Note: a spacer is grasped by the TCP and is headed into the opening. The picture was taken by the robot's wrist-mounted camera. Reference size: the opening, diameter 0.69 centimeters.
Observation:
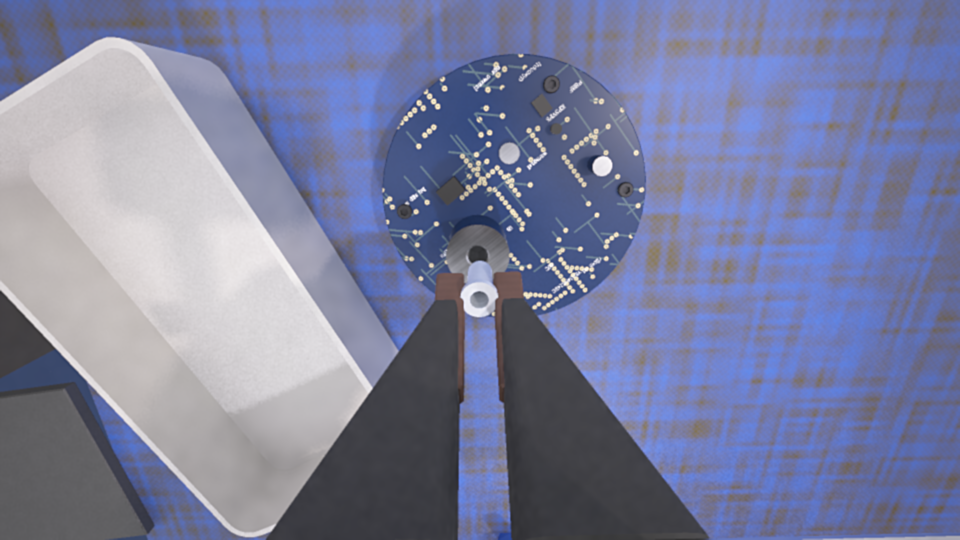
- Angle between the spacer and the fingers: 25°

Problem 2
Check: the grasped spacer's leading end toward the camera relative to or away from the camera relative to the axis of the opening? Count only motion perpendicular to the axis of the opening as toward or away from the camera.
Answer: Toward

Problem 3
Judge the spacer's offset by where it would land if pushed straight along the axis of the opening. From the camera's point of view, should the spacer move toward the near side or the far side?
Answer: Toward the far side.
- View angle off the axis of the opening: 18°
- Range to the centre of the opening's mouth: 13.8 cm
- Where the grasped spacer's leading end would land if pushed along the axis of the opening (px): (479, 239)
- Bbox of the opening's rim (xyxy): [467, 246, 488, 265]
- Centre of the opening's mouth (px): (477, 256)
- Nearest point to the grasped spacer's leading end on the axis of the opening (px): (478, 293)
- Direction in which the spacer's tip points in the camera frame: [0.01, -0.35, 0.94]
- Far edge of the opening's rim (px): (478, 265)

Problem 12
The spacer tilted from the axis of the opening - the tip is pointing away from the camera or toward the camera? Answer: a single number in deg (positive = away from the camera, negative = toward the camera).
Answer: -1
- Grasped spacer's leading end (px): (480, 272)
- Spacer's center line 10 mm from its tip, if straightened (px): (480, 286)
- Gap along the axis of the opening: 32.4 mm
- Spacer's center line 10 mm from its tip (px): (479, 287)
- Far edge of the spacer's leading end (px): (480, 283)
